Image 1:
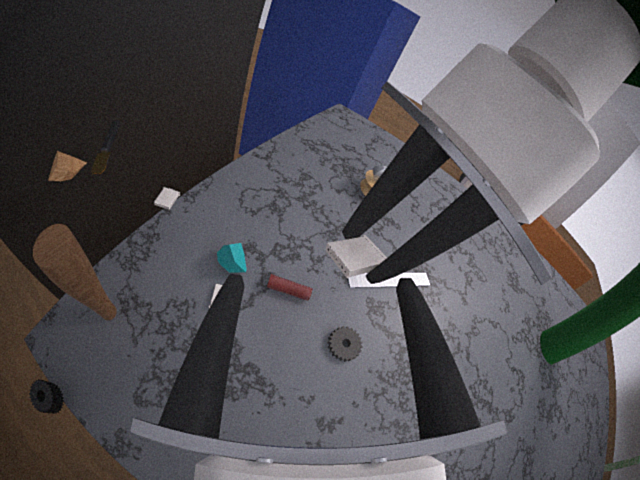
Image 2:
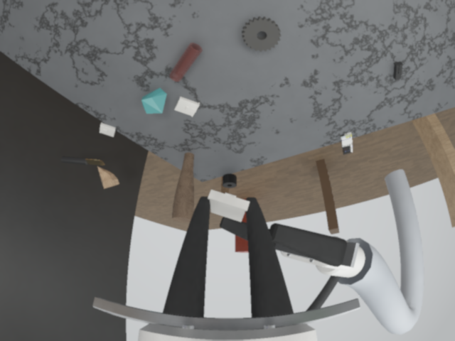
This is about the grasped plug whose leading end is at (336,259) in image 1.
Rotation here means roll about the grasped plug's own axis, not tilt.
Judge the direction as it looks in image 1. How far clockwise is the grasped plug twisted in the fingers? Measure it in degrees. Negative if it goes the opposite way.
-17.5

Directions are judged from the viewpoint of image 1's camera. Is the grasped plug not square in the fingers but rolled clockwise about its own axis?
no

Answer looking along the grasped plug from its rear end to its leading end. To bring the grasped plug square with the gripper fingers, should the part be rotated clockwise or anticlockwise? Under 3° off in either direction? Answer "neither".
anticlockwise

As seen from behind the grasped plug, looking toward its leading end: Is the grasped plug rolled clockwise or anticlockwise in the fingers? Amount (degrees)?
clockwise, 17.5°
